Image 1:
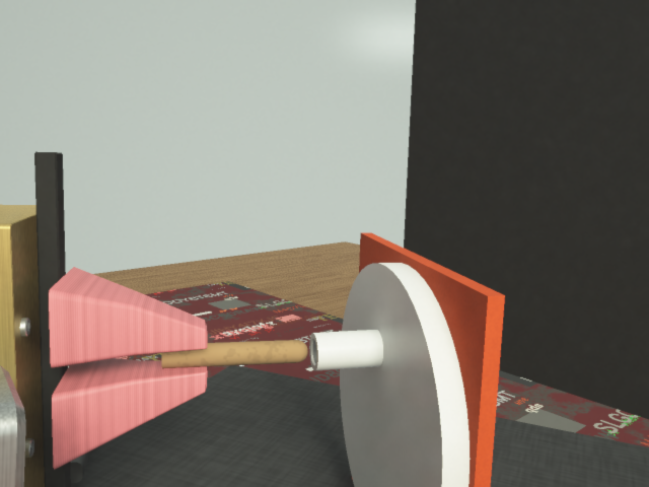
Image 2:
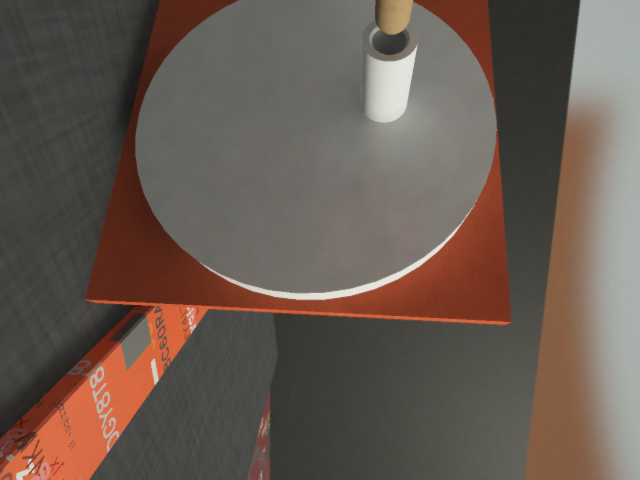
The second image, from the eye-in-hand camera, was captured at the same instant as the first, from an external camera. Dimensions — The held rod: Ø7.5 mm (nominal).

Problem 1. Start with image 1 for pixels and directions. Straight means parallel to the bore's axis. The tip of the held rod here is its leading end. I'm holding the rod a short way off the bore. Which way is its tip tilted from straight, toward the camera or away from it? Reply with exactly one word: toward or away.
toward
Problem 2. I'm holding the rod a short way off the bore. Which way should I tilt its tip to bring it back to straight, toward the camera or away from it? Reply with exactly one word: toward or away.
away
